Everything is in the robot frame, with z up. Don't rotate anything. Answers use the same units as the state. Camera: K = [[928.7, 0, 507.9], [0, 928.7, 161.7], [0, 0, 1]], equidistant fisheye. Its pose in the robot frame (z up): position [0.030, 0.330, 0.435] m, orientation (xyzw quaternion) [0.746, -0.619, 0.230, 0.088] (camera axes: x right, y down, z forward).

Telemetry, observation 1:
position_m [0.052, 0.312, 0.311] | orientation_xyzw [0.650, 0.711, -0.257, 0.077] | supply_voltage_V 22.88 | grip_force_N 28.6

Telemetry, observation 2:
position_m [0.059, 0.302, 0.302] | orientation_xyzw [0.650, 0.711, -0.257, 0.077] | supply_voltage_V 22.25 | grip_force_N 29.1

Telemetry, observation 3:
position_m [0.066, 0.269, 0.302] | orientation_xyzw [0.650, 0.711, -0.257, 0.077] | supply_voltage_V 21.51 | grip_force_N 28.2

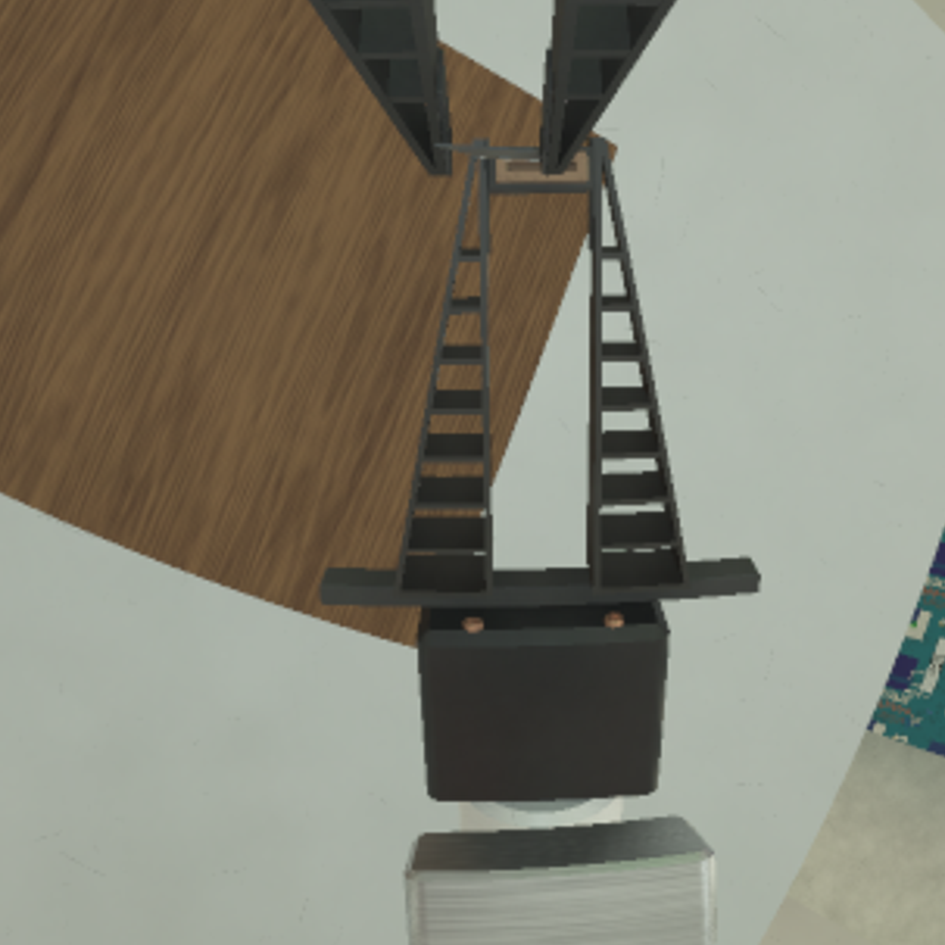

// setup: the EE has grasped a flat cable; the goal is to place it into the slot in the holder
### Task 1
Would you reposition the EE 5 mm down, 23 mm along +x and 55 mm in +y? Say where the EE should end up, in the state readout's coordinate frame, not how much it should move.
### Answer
[0.089, 0.324, 0.297]
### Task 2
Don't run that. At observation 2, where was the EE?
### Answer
[0.059, 0.302, 0.302]
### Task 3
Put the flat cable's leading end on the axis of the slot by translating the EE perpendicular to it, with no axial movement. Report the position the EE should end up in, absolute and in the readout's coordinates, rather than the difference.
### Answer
[0.067, 0.264, 0.305]
